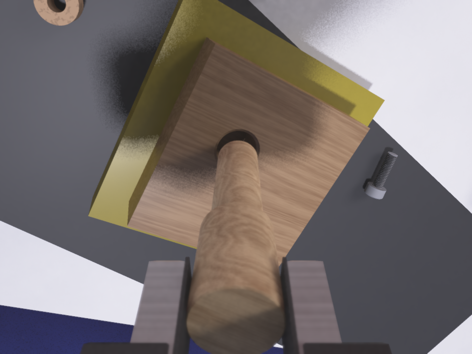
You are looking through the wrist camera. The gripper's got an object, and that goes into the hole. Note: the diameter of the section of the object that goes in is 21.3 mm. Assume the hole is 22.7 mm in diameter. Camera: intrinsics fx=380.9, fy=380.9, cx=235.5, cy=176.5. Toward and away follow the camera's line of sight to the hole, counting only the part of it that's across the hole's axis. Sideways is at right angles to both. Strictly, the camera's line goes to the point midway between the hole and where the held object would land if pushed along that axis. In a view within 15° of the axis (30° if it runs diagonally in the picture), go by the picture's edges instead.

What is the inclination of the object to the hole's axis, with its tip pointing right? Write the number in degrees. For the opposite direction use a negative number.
12
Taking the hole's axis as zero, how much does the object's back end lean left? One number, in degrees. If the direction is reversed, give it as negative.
12
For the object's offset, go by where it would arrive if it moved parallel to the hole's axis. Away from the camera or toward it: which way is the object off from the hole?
away
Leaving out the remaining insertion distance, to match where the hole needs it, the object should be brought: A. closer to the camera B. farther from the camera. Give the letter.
A
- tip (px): (237, 159)
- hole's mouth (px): (237, 151)
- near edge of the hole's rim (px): (228, 134)
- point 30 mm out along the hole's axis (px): (250, 174)
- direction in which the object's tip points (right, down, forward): [0.01, -0.45, 0.89]
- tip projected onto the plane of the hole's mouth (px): (235, 155)
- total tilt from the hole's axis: 13°
